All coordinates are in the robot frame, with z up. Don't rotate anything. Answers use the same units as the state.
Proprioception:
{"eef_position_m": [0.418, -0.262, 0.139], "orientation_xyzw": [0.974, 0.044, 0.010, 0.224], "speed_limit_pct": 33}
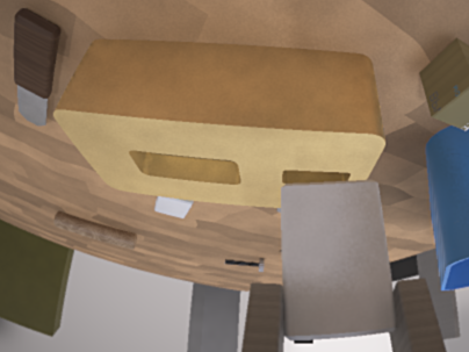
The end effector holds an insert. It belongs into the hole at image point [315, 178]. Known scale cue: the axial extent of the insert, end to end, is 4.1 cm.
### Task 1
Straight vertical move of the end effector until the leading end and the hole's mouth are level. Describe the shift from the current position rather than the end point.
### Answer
[0.000, 0.000, -0.020]
